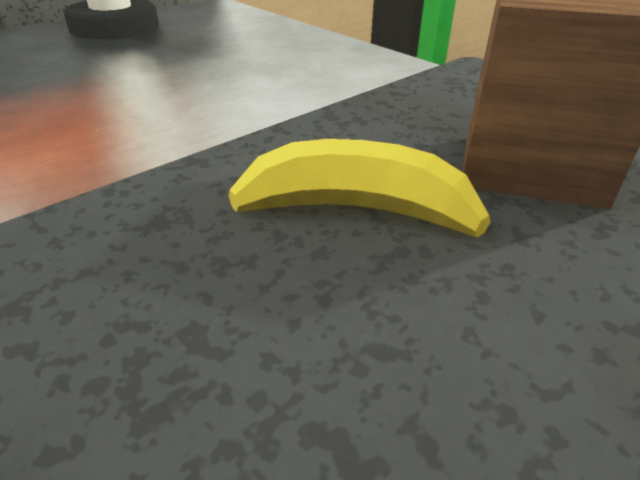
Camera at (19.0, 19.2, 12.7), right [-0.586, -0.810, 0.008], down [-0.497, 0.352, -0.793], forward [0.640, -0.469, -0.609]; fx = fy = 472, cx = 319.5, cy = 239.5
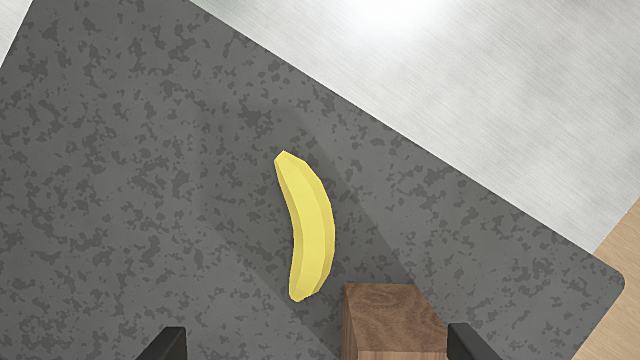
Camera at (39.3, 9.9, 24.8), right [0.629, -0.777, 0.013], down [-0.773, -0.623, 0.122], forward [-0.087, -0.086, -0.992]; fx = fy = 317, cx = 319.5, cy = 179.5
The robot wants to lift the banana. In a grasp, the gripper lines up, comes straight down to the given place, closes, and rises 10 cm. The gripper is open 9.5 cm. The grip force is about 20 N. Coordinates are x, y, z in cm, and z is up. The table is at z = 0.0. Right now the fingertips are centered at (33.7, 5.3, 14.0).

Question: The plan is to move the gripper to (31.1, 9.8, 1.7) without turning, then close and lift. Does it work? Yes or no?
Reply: No

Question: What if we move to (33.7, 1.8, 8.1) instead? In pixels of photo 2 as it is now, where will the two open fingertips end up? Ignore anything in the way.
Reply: (279, 312) and (449, 310)

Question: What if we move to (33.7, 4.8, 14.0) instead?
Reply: (196, 351) and (455, 347)

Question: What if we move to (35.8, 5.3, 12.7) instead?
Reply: (231, 284) and (469, 281)

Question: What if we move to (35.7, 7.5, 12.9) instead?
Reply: (180, 254) and (426, 251)

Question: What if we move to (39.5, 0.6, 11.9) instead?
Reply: (376, 276) and (597, 273)

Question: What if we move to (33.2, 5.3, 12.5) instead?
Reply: (194, 329) and (424, 326)
